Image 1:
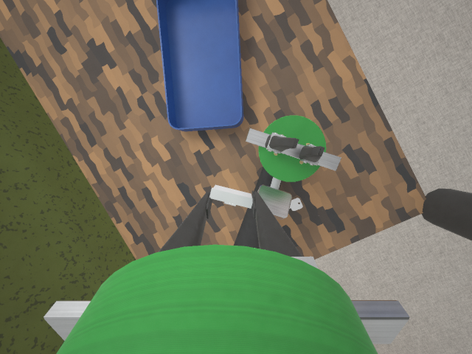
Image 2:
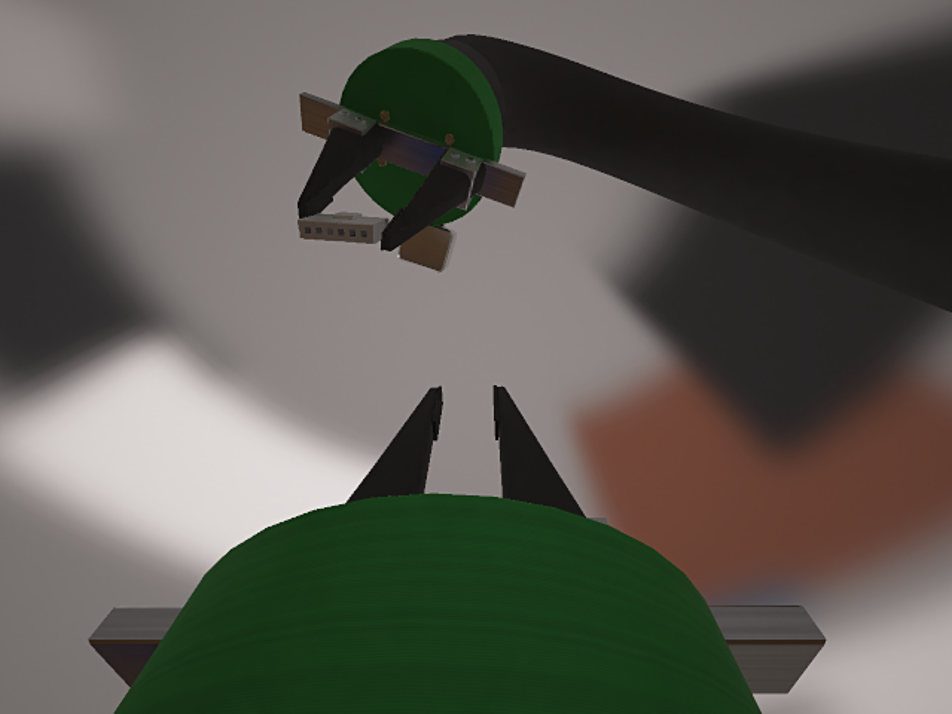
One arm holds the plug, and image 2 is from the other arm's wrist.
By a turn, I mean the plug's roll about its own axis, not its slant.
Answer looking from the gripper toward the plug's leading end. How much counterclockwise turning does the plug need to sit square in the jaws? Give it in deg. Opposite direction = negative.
15
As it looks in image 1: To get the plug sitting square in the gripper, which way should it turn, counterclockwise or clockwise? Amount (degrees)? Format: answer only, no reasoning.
counterclockwise, 15°
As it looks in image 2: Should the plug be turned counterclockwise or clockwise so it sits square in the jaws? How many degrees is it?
clockwise, 15°
